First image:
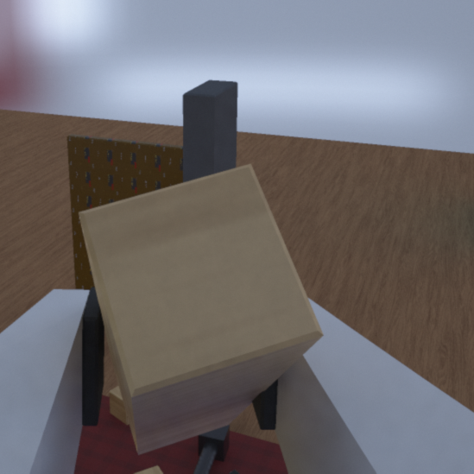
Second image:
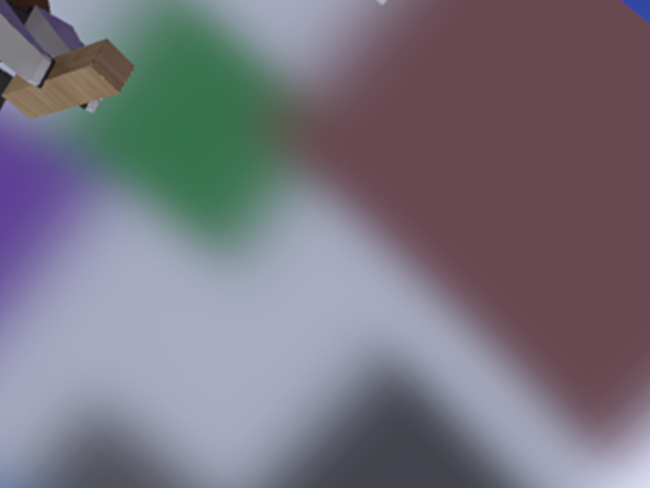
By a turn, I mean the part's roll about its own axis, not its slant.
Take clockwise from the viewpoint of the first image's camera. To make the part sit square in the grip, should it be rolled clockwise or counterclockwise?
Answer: Clockwise

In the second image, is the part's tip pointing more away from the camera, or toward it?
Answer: Toward
